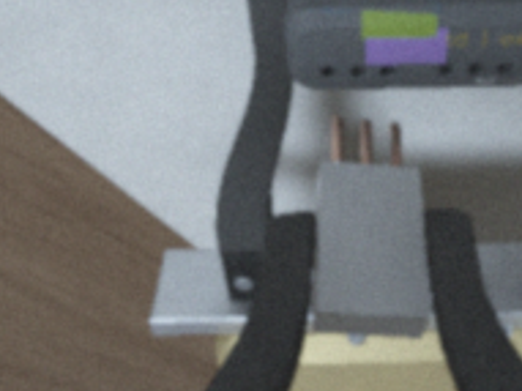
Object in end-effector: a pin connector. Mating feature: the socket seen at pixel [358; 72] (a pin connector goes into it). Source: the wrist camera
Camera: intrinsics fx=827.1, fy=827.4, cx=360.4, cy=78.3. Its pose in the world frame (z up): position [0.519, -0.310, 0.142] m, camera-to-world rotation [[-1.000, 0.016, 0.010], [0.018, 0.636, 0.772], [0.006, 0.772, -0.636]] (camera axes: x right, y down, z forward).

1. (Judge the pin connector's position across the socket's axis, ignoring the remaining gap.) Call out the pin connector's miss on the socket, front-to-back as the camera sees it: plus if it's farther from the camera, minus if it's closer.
+7 mm
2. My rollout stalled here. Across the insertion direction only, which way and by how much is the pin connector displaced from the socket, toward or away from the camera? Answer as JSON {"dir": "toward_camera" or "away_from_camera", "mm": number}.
{"dir": "away_from_camera", "mm": 7}
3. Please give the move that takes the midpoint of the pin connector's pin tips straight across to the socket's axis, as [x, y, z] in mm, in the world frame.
[1.3, -7.1, -0.6]
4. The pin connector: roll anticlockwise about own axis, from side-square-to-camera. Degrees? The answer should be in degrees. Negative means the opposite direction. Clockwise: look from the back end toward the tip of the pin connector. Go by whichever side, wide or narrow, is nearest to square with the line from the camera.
-10
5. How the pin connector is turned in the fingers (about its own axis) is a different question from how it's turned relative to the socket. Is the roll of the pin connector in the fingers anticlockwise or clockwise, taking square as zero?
Clockwise
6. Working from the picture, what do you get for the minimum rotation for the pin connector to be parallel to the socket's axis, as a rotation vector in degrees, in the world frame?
[0, 0, 0]
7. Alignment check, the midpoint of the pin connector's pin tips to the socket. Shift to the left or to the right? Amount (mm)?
1 mm left
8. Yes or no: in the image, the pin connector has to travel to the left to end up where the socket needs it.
Yes
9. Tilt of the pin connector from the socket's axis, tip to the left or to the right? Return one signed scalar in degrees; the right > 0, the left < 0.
0
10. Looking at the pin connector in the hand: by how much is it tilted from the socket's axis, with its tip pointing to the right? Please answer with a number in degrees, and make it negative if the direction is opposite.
0
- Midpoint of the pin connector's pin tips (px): [366, 122]
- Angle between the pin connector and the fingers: 17°
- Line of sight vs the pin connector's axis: 49°
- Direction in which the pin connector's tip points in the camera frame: [-0.01, -0.72, 0.70]
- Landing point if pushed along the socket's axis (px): [366, 99]
